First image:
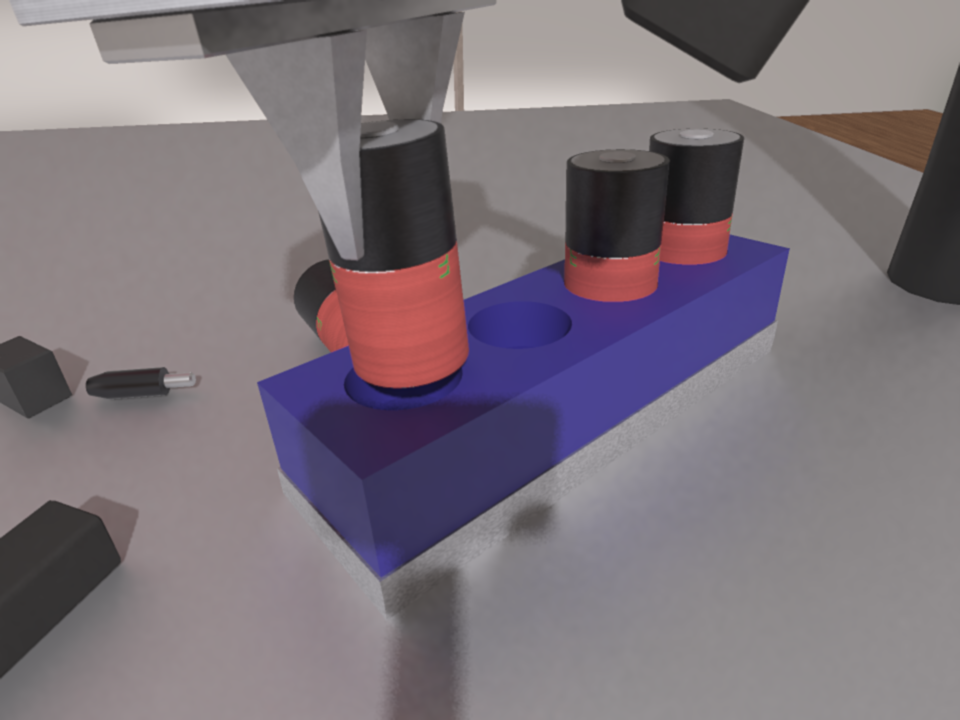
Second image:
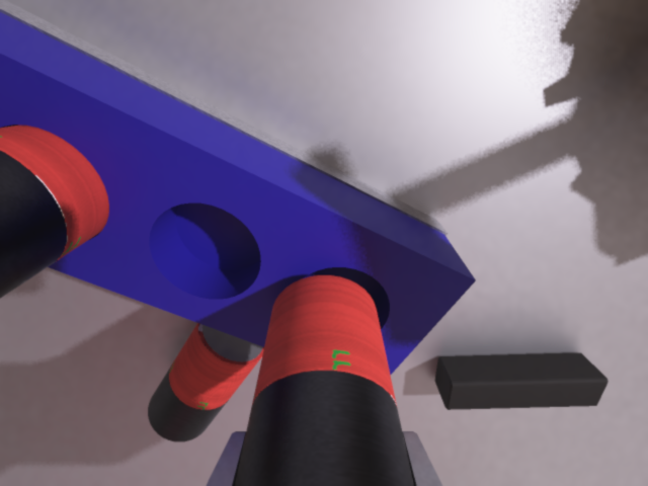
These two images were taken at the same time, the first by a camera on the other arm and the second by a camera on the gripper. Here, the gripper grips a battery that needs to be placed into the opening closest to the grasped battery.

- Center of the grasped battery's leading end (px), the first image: x=411, y=355
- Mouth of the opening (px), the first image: x=403, y=376
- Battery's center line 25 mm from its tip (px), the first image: x=397, y=275
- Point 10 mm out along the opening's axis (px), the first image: x=399, y=345
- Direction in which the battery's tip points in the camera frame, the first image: [0.09, 0.85, 0.52]
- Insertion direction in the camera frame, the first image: [0.05, 0.86, 0.50]
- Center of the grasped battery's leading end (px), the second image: x=324, y=317
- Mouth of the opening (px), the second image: x=338, y=310
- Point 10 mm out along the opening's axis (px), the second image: x=338, y=331
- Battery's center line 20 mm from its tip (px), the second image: x=324, y=370
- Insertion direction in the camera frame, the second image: [0.03, -0.48, 0.88]
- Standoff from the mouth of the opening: 4.3 mm
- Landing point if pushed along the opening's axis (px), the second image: x=324, y=308
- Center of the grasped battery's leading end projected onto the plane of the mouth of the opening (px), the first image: x=413, y=368
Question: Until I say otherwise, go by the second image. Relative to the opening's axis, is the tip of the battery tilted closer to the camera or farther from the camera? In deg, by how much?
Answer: 1° closer
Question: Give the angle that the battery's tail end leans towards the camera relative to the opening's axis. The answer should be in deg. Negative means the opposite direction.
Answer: -1
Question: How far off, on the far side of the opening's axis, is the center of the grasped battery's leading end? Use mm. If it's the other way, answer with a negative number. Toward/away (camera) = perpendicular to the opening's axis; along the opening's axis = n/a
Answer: -0.6
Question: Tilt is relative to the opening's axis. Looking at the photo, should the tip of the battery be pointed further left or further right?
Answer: It should be pointed further right.
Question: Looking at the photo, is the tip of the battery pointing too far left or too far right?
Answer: It's pointing too far left.
